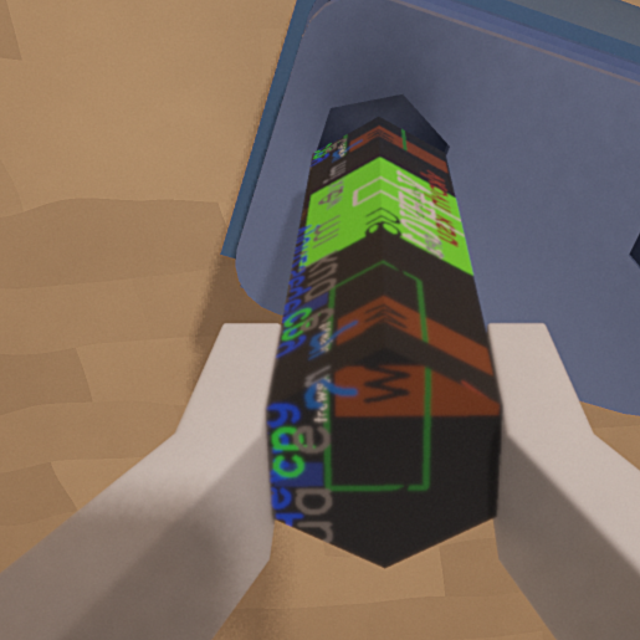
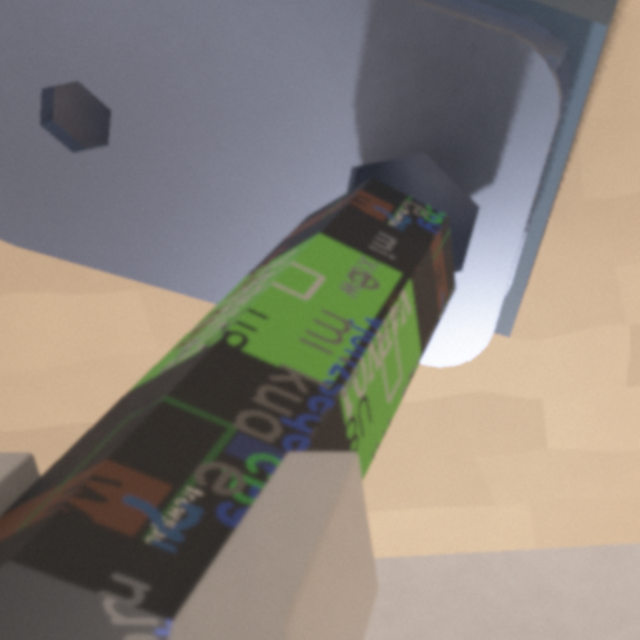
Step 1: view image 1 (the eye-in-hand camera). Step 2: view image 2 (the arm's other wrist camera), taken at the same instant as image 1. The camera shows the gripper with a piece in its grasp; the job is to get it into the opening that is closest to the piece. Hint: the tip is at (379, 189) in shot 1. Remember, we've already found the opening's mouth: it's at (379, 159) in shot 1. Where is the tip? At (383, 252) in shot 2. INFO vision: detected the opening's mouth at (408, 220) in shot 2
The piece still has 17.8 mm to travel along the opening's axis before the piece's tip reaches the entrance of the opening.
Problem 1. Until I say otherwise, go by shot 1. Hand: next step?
Roll the piece 19 degrees clockwise, as seen from its rear end. Then push it straight in.
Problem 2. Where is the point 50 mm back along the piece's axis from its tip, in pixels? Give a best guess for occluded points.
(381, 295)
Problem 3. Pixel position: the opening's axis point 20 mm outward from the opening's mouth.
(379, 193)
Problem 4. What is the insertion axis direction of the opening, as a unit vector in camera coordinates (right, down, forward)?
[-0.01, -0.41, 0.91]
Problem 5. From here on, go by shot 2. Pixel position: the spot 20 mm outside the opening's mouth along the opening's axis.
(379, 257)
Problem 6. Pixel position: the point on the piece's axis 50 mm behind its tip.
(275, 401)
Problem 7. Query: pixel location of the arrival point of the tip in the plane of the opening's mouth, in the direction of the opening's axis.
(408, 220)
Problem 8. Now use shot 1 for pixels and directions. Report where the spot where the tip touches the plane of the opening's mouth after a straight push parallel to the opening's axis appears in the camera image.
(378, 160)
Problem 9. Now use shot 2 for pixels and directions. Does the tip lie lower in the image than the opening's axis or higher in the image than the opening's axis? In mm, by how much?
0.0 mm
